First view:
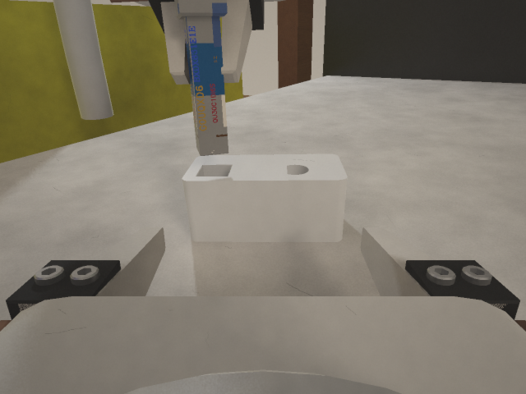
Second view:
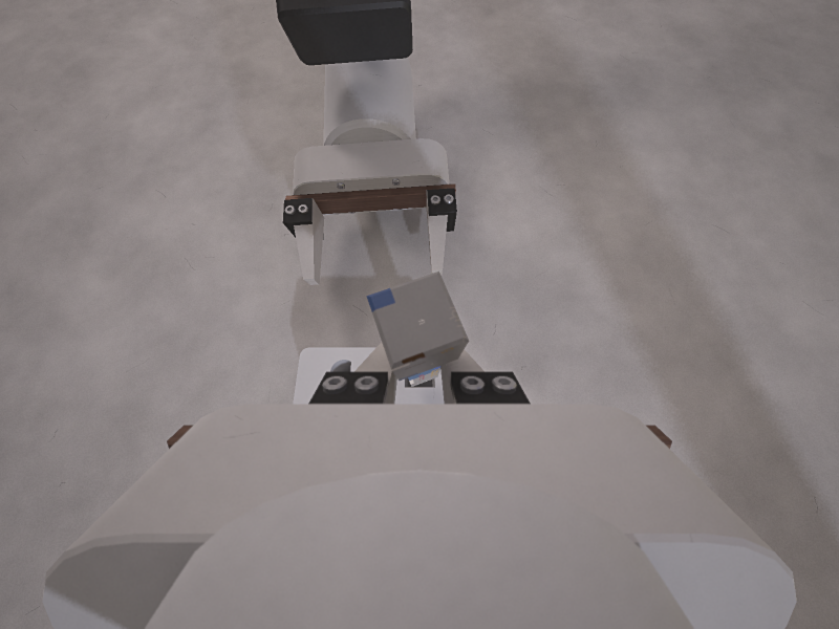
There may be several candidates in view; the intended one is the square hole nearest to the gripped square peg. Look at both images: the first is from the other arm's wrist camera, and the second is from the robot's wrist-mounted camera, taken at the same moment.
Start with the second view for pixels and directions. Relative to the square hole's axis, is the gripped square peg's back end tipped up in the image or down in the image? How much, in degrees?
down, 2 degrees

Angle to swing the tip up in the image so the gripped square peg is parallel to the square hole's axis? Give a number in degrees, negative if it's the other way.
-2

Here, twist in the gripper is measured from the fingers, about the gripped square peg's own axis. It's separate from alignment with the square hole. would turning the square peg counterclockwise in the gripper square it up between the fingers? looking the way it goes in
no

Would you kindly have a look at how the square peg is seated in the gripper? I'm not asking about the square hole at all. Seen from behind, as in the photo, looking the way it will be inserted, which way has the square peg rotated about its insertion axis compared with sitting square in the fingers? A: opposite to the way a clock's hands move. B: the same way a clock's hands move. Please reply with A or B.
A

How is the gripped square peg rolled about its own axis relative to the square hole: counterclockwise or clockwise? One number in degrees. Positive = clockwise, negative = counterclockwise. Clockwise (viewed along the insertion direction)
-20

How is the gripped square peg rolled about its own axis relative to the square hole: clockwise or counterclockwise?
counterclockwise

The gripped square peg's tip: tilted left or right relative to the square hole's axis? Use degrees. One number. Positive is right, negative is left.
0
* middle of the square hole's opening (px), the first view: (214,170)
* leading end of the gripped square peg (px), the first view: (212,151)
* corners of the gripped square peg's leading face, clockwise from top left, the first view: (196,149), (223,146), (228,153), (200,156)
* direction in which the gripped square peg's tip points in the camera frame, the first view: [0.02, 0.92, 0.40]
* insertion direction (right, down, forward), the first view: [0.03, 0.90, 0.44]
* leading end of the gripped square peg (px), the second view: (419,369)
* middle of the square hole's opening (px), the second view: (419,372)
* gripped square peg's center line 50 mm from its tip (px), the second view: (418,347)
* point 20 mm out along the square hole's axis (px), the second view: (419,364)
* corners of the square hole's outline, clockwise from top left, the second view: (405,357), (434,357), (434,387), (404,387)
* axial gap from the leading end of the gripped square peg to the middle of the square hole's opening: 10.2 mm
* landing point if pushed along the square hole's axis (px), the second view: (420,372)
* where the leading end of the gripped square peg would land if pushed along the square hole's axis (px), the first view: (214,170)
